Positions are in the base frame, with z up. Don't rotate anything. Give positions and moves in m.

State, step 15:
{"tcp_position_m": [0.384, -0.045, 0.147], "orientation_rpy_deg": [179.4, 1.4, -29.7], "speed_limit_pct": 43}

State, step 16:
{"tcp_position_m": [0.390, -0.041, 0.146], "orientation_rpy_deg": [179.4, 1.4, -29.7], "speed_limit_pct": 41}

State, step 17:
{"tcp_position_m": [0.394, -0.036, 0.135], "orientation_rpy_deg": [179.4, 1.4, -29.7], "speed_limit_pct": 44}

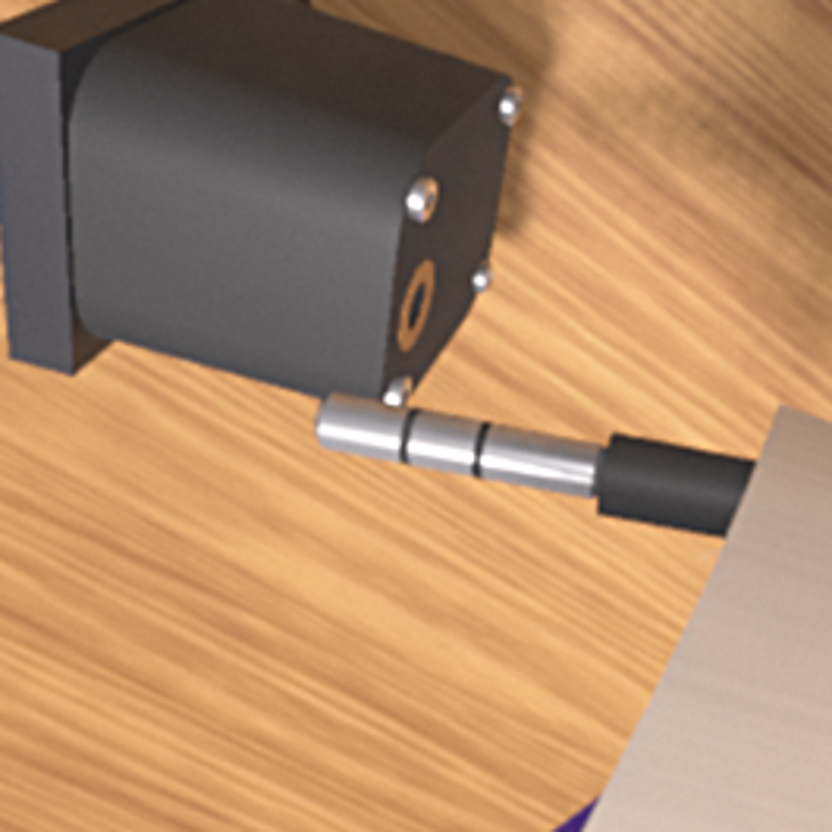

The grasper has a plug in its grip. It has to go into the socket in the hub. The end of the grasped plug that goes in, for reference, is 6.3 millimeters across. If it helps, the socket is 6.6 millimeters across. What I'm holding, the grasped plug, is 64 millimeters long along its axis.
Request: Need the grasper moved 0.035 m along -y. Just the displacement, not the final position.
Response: [0.000, -0.035, 0.000]
